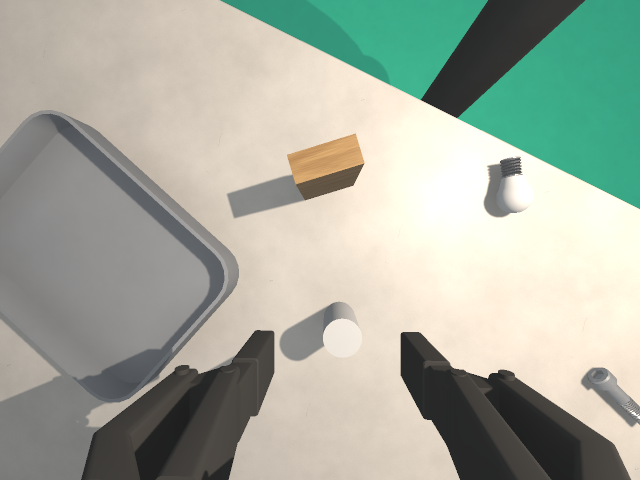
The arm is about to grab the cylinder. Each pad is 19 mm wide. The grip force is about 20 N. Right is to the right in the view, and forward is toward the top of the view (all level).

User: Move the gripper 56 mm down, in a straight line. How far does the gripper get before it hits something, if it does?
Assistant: All the way

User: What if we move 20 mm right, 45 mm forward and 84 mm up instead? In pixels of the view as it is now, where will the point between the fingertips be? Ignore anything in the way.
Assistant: (458, 291)

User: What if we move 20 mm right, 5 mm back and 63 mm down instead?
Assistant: (363, 324)

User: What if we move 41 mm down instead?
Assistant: (334, 327)

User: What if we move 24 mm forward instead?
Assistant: (337, 304)
